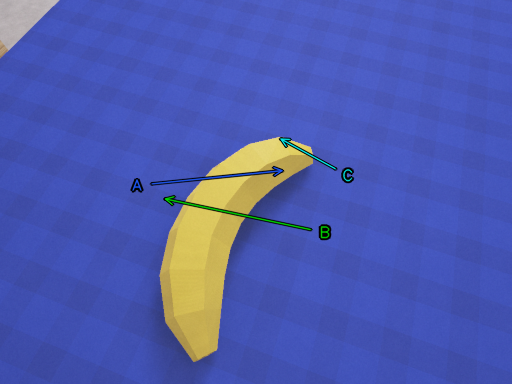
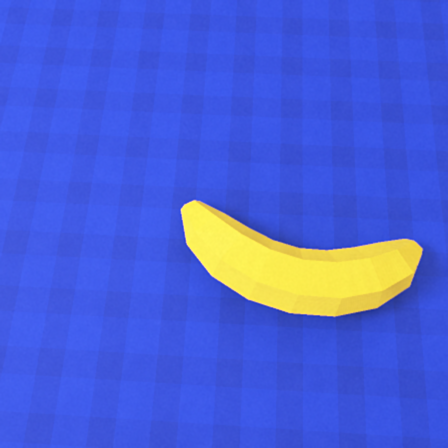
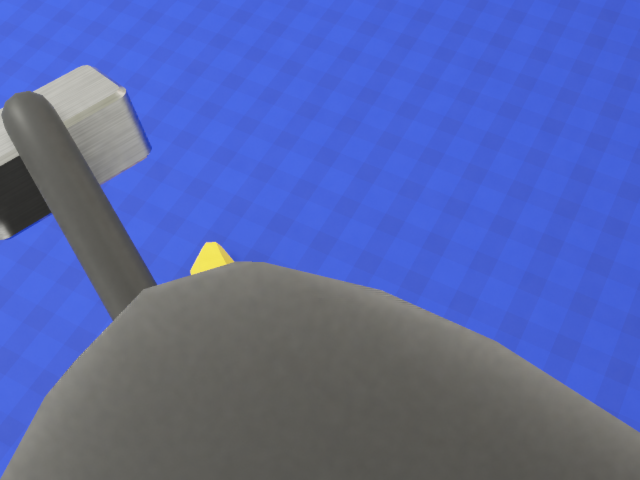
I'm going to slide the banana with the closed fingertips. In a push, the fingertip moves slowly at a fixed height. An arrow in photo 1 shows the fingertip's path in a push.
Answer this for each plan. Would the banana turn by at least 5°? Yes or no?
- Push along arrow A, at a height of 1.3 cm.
Yes
